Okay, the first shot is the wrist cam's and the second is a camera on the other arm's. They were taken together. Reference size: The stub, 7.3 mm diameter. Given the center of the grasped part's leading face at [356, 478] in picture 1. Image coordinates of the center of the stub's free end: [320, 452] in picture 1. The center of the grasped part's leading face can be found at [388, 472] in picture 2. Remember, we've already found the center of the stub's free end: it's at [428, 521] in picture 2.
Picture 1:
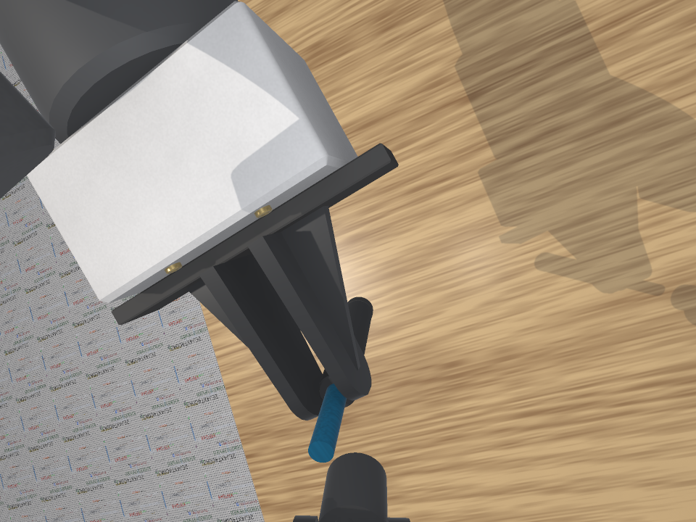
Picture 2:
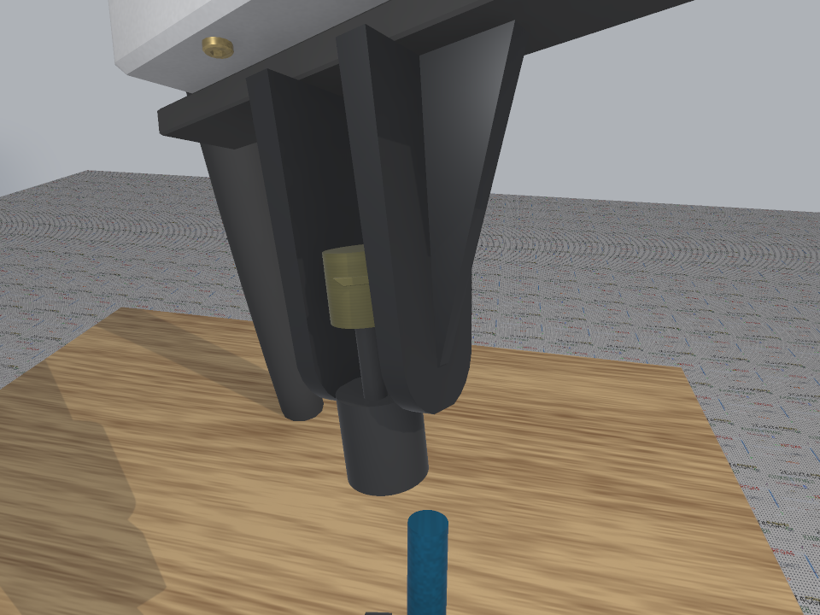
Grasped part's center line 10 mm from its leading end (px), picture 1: [354, 509]
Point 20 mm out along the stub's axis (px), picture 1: [303, 518]
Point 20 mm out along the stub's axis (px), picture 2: [429, 415]
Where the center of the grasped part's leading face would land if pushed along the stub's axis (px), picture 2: [388, 496]
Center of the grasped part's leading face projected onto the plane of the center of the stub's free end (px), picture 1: [358, 462]

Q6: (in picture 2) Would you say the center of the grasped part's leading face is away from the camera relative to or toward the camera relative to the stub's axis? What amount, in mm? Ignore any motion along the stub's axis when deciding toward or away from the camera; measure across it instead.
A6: Away, 7.8 mm

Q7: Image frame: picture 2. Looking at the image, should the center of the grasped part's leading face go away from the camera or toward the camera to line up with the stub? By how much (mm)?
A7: Toward, 7.8 mm

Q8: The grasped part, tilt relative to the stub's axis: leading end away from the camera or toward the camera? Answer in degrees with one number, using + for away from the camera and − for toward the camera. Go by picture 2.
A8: 3
